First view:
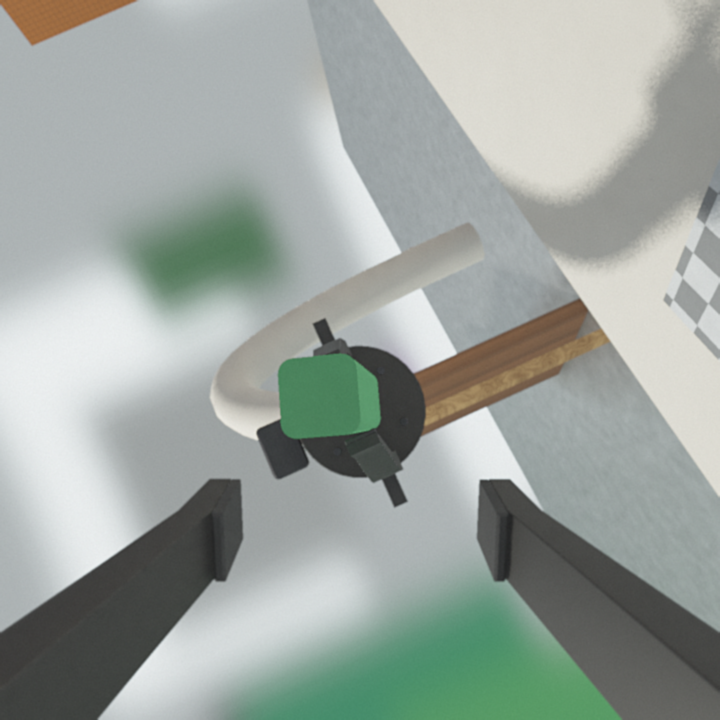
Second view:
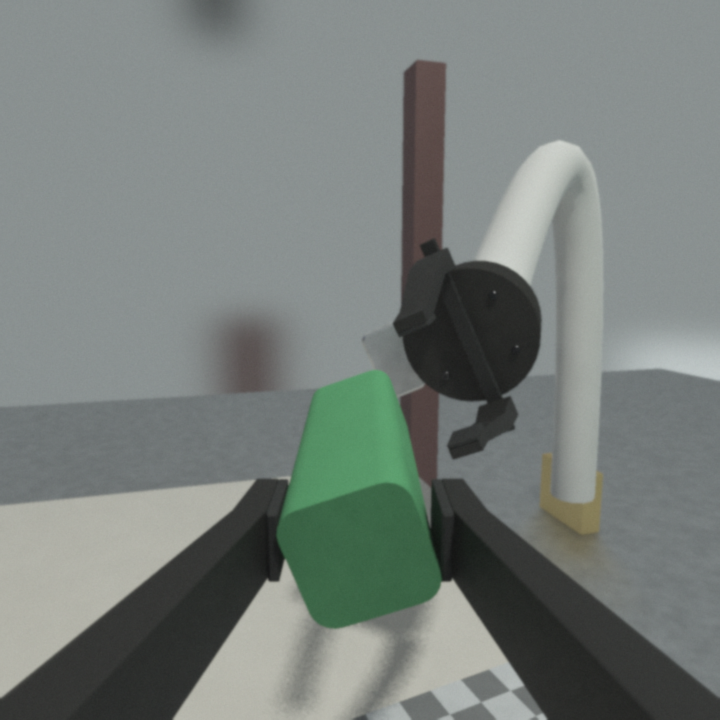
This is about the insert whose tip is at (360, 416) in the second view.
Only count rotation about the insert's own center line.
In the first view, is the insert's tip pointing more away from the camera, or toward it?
toward
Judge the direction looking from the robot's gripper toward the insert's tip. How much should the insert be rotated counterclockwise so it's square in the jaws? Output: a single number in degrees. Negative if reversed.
-20
